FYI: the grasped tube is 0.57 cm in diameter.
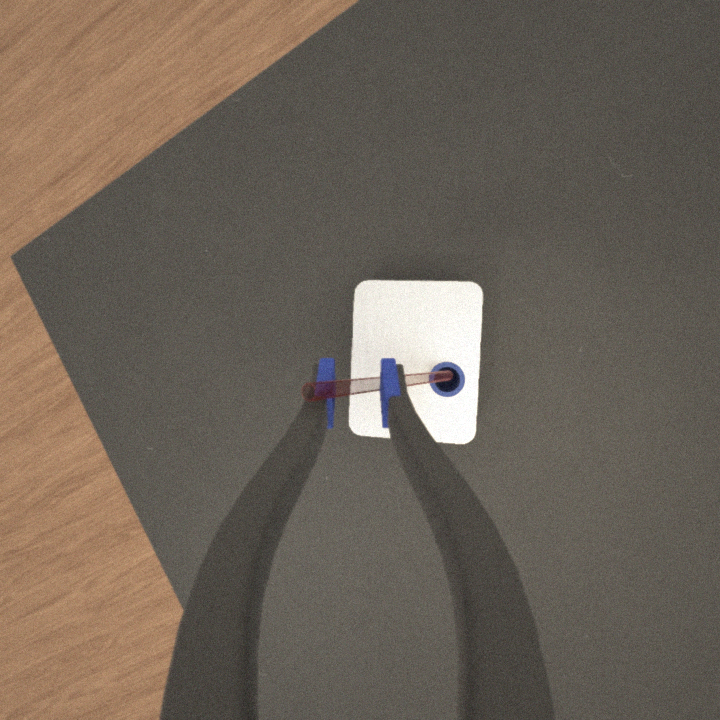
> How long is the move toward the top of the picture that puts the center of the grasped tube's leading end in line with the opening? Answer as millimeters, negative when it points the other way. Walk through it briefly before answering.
Tip at [448, 375], opening at [447, 379]
Gap along the axis ≈ 13.0 mm
Pushed straight in, it lands at [447, 374]
Its miss has a component of 5.4 px toward the top of the picture
Scale that way ≈ 1.65 px/mm
Offset = 5.4 / 1.65 = 3.3 mm
=> -3.3
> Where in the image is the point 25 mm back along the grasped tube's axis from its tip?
[431, 377]
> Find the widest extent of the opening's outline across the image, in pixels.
26 px
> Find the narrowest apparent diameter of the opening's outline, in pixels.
25 px
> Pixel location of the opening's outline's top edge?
[447, 366]
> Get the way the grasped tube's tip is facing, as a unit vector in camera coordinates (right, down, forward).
[0.53, -0.01, 0.85]
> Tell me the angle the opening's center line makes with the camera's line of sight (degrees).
5°
